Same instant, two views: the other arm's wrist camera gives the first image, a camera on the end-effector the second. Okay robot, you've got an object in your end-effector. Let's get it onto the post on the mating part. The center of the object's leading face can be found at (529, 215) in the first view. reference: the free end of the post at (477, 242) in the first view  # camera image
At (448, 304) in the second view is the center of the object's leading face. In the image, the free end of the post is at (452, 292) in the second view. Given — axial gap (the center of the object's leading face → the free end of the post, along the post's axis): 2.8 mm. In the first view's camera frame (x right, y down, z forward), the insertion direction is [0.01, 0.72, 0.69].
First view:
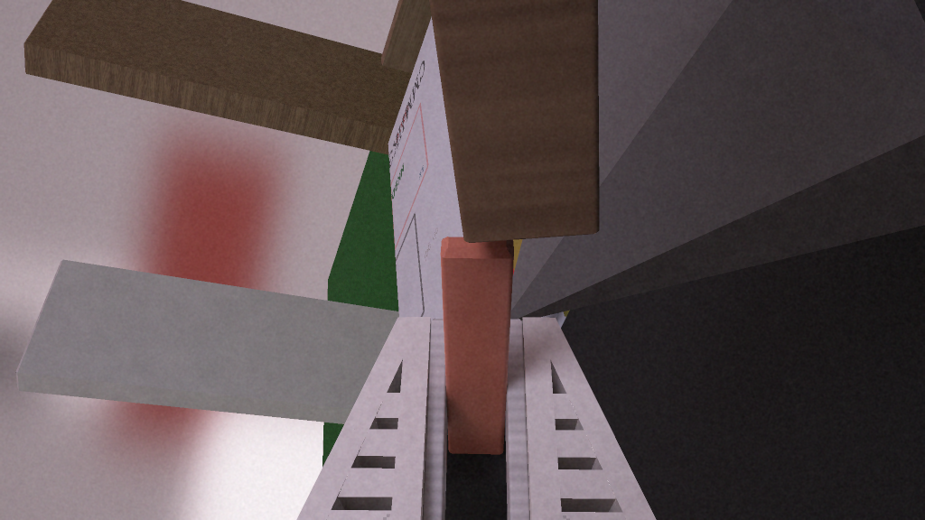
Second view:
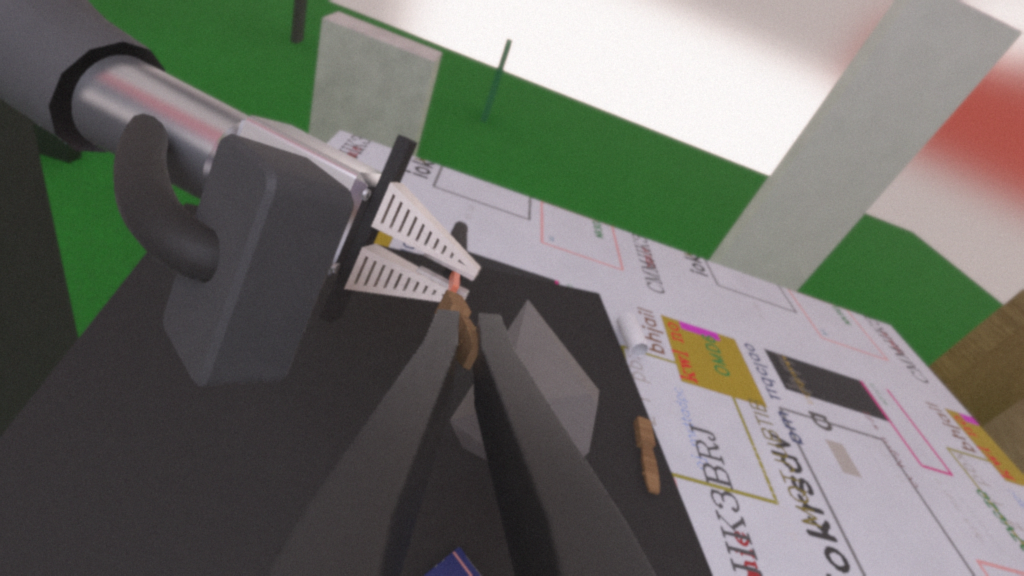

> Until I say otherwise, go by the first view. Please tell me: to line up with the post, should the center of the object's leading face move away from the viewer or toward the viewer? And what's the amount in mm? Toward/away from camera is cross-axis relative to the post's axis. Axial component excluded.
0 mm

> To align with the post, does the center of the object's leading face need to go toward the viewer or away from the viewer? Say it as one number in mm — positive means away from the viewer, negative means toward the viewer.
0

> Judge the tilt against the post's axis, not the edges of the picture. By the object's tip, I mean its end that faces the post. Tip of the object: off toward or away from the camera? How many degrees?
Toward, 6°

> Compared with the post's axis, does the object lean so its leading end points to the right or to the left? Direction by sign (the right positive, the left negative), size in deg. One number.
7

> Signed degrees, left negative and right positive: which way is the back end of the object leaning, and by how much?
-7°

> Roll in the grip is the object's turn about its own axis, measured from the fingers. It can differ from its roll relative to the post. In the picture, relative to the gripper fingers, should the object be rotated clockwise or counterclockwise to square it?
It should be rotated counterclockwise.

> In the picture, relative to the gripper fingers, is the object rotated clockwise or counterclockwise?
It's rotated clockwise.
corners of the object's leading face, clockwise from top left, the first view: (467, 197), (591, 187), (600, 235), (463, 245)
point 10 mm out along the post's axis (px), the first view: (477, 145)
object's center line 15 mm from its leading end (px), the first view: (516, 40)
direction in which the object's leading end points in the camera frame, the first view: [0.12, 0.79, 0.60]
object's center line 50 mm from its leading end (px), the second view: (467, 349)
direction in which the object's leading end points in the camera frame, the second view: [-0.23, -0.23, 0.94]
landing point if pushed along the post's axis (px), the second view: (448, 302)
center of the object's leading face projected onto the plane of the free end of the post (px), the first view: (528, 240)

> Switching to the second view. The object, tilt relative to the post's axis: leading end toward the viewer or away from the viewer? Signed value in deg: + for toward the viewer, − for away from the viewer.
-4

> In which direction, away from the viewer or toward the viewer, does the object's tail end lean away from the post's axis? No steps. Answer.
toward

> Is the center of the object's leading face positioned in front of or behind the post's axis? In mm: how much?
behind, 4 mm

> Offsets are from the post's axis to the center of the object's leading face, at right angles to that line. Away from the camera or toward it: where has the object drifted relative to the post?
Away from it

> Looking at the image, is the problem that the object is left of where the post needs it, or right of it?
It's left of it.

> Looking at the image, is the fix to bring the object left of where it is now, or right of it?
The fix is to bring it right.
